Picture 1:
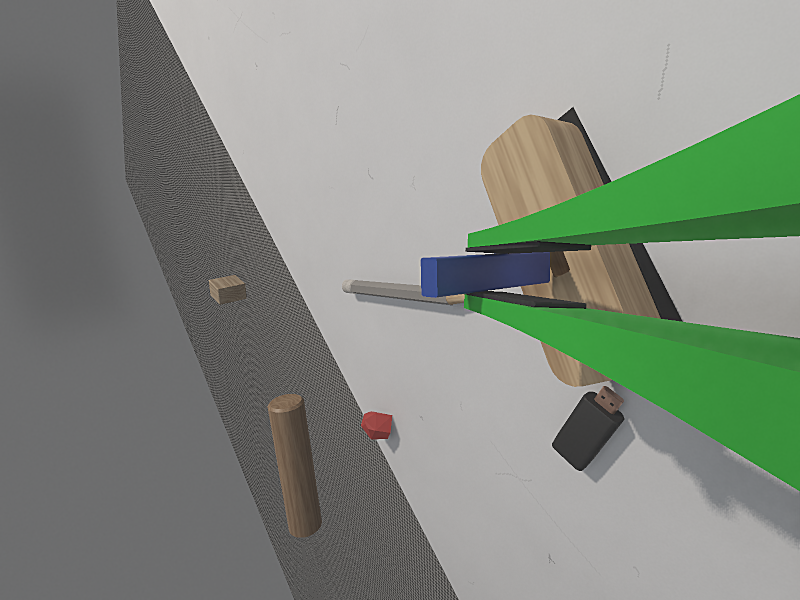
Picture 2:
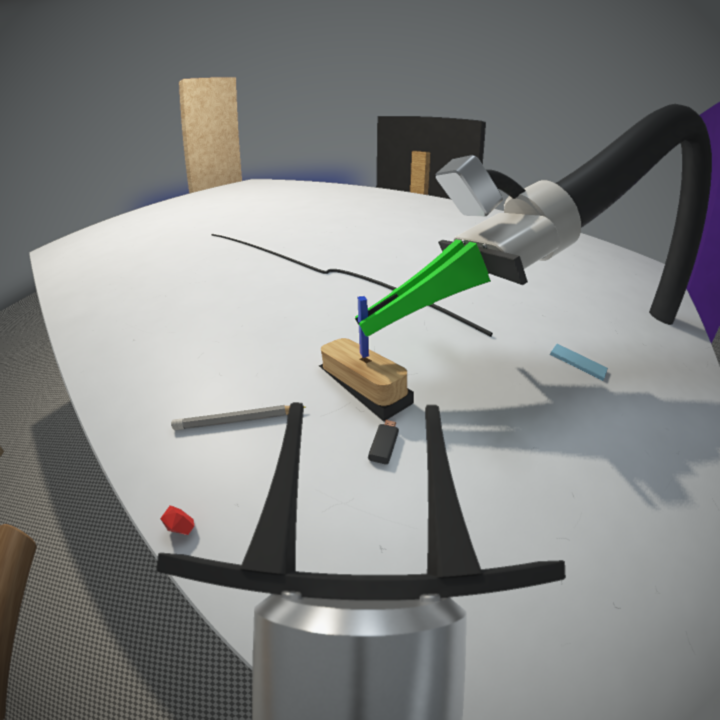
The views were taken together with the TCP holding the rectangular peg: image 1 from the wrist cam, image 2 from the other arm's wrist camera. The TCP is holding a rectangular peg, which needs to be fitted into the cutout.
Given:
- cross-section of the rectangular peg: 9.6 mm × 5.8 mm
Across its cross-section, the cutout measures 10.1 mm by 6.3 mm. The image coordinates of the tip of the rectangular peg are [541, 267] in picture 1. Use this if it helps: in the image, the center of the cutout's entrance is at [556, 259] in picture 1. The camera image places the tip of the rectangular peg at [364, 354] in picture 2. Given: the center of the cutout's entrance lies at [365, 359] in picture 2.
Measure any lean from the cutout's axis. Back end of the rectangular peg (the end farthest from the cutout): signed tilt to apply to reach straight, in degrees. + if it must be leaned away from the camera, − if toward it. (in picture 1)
3°
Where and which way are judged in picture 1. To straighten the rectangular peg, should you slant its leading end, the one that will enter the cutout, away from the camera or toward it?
toward
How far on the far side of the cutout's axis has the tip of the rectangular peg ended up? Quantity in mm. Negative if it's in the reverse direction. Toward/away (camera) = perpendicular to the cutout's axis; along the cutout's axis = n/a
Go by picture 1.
1.1
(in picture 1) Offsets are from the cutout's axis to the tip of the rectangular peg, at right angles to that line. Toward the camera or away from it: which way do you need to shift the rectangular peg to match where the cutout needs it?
Toward
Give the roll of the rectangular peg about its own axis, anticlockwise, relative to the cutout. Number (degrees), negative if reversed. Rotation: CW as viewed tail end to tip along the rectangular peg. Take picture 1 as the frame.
-25
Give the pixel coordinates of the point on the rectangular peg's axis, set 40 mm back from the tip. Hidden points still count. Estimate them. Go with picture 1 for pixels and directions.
[448, 275]
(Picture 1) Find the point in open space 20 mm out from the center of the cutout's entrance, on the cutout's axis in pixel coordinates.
[514, 263]
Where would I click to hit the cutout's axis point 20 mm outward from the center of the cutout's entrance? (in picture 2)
[363, 337]
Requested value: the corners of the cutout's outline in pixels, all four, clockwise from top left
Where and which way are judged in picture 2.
[358, 359], [364, 356], [372, 360], [366, 363]
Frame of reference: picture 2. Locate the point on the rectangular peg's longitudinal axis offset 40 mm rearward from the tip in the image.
[362, 306]
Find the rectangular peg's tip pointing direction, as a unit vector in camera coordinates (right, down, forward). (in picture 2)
[0.04, 0.87, 0.49]
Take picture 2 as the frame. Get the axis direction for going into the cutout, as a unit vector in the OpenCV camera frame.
[0.08, 0.86, 0.50]
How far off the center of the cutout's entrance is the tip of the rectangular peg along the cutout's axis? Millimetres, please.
6.3 mm
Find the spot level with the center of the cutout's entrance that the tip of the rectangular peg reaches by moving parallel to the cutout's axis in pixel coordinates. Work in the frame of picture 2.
[364, 361]
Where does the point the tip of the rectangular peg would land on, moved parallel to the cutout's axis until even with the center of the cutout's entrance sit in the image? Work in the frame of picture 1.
[553, 265]
